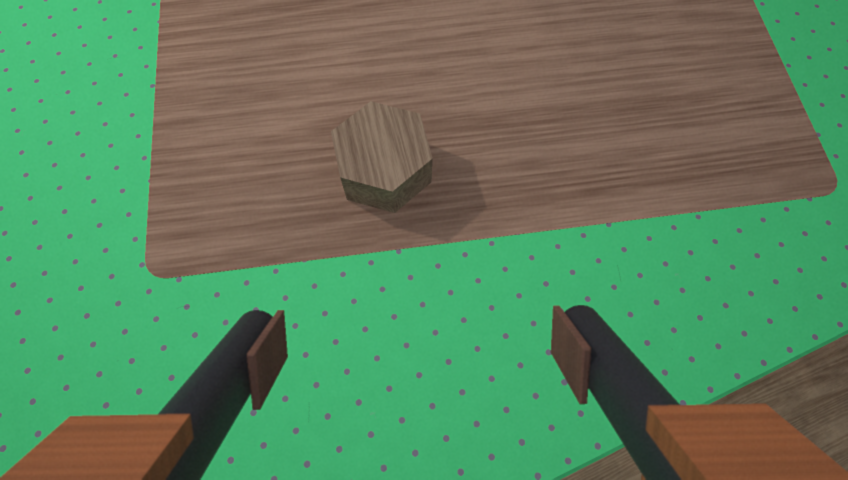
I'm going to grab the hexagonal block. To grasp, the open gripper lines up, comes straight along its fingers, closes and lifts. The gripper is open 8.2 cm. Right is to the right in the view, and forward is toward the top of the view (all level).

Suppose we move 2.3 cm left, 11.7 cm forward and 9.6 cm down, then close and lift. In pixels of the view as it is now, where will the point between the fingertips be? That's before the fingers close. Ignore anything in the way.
(379, 158)

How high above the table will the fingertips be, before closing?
1.9 cm

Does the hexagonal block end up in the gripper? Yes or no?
Yes
